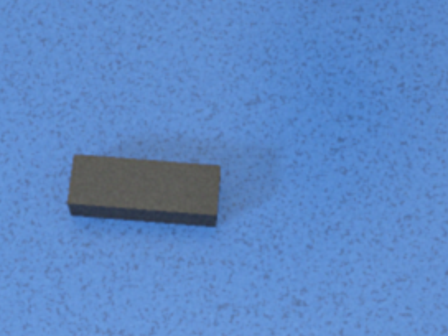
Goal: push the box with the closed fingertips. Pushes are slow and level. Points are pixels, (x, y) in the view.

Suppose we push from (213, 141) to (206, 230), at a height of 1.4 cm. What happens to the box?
It slides, and turns clockwise by about 45° (seen from above).
